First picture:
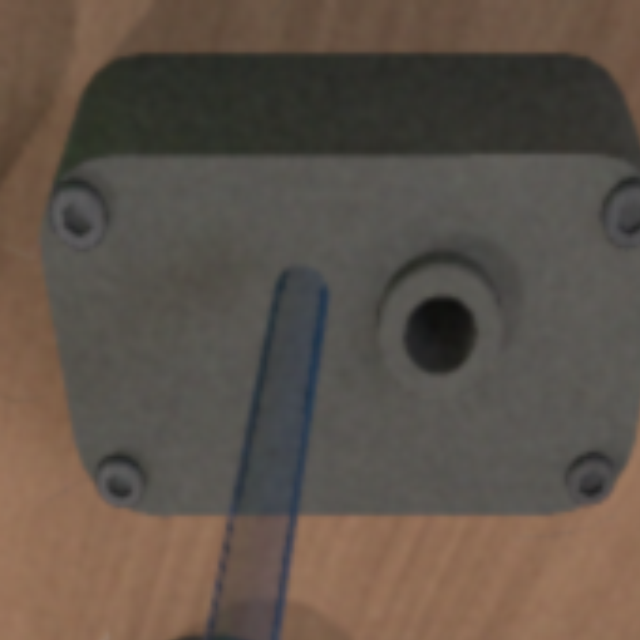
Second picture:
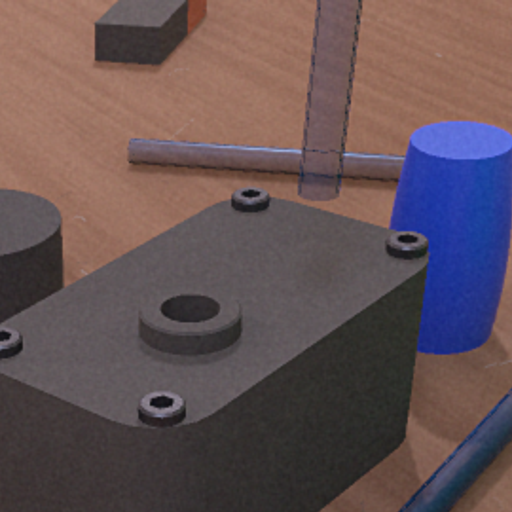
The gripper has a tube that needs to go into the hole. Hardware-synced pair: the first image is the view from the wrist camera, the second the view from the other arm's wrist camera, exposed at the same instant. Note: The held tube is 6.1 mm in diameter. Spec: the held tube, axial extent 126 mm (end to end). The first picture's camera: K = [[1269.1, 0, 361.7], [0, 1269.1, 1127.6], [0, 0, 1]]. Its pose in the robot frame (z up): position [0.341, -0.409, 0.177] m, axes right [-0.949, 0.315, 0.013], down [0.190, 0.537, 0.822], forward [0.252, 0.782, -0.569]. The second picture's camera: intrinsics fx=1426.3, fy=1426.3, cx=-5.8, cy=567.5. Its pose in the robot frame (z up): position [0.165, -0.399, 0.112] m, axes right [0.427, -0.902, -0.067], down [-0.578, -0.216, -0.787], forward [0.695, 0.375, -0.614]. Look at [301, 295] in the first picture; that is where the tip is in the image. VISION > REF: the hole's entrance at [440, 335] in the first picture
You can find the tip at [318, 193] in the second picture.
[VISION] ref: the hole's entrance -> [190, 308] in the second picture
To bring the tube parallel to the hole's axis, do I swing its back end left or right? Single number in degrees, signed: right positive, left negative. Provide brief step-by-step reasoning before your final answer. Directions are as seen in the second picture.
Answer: Tip at [318, 193]
20 mm back along its center line: [333, 56]
If it were straight, that would be at [328, 58]
The difference has a component of 5.1 px right
At about 7.29 px/mm, that's 5.1 / 7.29 = 0.7 mm
Its back end leans asin(0.7 / 20) = 2° that way, so its tip points left
So: -2
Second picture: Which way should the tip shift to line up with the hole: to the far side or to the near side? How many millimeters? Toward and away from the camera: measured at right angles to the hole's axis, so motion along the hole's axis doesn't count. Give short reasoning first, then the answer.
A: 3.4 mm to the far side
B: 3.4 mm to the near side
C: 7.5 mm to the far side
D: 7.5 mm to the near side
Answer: The second picture: tip at [318, 193], hole at [190, 308]
The first picture: tip at [301, 295], hole at [440, 335]
Let g be the gap along the axis, d the offset away from the second picture's camera, and s the offset to the right in the second picture
s ≈ 18.2 mm
In the second picture it looks 16.7 mm out along the axis: 0.88 g + 0.47 d - 0.02 s = 16.7
In the first picture it looks -14.6 mm across the axis (right is positive): -0.9 d - 0.43 s = -14.6
Solving: g = 15.4 mm, d = 7.5 mm
So: D
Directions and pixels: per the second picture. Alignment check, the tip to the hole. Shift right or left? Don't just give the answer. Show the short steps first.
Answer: Tip at [318, 193], hole at [190, 308]
Gap along the axis ≈ 15.3 mm
Pushed straight in, it lands at [311, 287]
Its miss has a component of 119.9 px right
Scale that way ≈ 6.57 px/mm
Offset = 119.9 / 6.57 = 18.2 mm
So: Left
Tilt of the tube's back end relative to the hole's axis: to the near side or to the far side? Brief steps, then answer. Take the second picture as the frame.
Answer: Tip at [318, 193]
20 mm back along its center line: [333, 56]
If it were straight, that would be at [328, 58]
The difference has a component of 2.5 px to the far side
At about 2.42 px/mm, that's 2.5 / 2.42 = 1.0 mm
Its back end leans asin(1.0 / 20) = 3° that way, so its tip points to the near side
So: Far side
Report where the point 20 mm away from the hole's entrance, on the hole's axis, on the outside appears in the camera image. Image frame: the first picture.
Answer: [448, 417]
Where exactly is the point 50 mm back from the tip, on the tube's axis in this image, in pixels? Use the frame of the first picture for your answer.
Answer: [257, 552]
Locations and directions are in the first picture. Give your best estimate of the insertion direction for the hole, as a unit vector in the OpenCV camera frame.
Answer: [-0.01, -0.82, 0.57]
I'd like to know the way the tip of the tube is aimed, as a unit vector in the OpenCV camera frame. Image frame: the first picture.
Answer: [0.05, -0.82, 0.57]
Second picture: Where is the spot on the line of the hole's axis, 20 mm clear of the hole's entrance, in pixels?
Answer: [192, 184]
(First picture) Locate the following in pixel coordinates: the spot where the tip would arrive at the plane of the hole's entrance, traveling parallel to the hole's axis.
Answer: [303, 237]
